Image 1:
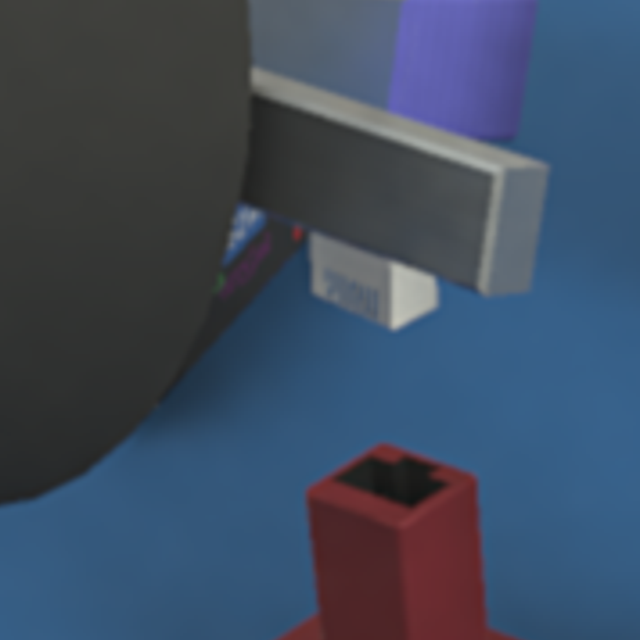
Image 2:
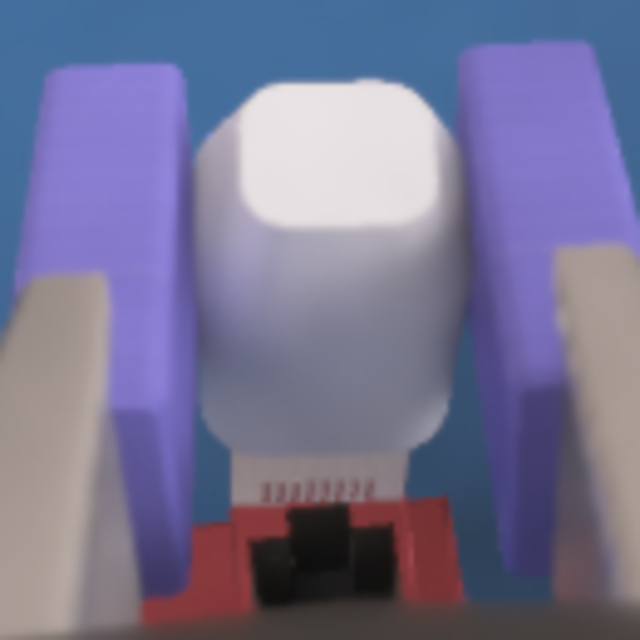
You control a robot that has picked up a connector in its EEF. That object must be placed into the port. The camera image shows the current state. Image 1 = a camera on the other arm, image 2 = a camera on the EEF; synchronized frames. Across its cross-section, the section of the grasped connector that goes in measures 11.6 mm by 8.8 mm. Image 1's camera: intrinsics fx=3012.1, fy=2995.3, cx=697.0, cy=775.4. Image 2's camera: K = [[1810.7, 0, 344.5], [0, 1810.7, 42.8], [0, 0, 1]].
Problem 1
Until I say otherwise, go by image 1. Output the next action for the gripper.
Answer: Tilt the connector's tail end 2.9 degrees to the left and 2.7 degrees away from the viewer, pivoting on its tip. Turn it 3.5 degrees anticlockwise, as seen from its tail end. Then push it straight in.
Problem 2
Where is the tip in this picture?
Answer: (374, 301)
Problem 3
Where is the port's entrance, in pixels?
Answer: (390, 481)
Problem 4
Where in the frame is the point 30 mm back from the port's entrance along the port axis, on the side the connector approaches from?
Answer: (368, 232)
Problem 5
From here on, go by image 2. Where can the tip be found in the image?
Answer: (314, 458)
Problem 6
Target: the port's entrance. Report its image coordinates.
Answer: (324, 572)
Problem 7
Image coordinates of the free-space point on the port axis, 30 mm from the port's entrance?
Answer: (310, 408)
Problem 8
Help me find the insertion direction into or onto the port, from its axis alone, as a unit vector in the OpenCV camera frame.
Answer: [0.02, 0.59, 0.80]
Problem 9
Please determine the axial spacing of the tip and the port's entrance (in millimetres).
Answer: 22 mm
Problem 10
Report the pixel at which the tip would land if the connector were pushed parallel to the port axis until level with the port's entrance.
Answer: (324, 572)
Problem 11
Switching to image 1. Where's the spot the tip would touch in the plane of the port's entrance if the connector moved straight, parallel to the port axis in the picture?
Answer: (390, 481)
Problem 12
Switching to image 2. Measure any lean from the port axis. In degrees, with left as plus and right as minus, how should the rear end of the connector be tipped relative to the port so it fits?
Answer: +3.9°
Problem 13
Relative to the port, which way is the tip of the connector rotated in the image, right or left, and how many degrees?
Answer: Left, 3.9 degrees
